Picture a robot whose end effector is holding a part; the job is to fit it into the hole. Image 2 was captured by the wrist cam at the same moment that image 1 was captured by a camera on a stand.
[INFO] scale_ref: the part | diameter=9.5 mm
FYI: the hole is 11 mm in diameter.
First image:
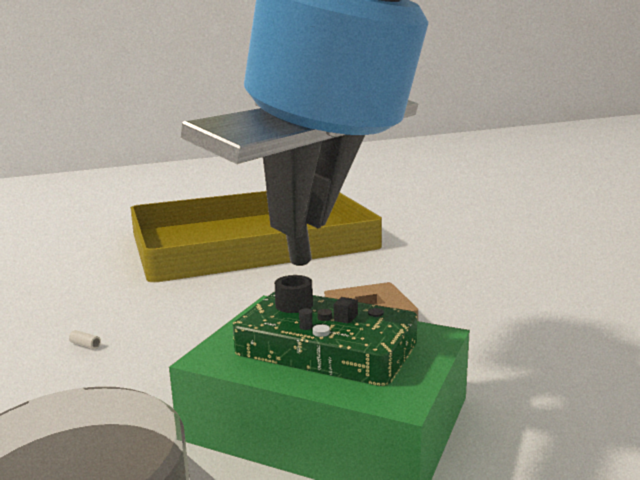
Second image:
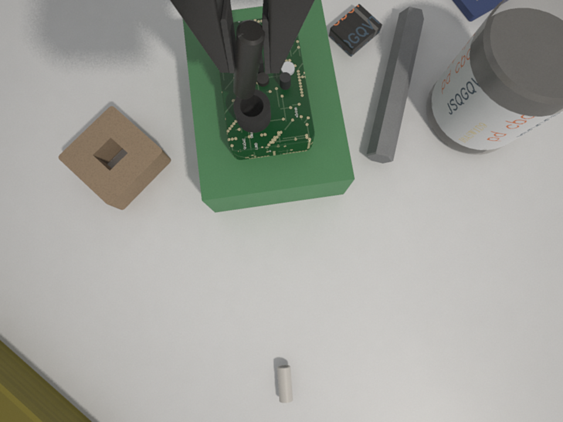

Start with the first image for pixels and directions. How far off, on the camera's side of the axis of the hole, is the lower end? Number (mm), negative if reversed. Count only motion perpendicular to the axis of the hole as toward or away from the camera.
-1
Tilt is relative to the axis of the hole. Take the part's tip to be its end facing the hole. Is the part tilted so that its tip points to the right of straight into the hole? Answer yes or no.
yes
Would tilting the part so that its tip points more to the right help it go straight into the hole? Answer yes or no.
no
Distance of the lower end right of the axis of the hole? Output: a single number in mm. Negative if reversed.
+4
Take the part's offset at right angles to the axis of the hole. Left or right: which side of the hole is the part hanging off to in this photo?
right
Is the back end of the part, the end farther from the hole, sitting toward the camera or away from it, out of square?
Toward the camera
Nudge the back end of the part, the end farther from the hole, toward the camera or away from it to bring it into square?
Away from it
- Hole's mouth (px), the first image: [293, 281]
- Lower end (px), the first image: [301, 261]
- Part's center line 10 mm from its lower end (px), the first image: [298, 241]
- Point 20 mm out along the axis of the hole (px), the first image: [291, 238]
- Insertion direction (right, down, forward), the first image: [0.02, 0.95, 0.32]
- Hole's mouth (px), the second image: [251, 105]
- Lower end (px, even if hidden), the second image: [243, 90]
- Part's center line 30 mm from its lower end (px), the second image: [248, 48]
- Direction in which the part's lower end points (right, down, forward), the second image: [-0.17, 0.18, 0.97]
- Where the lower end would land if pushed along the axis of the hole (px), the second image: [246, 100]
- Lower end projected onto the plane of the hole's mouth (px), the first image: [302, 280]
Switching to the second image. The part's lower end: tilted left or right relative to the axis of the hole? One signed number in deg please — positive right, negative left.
-10
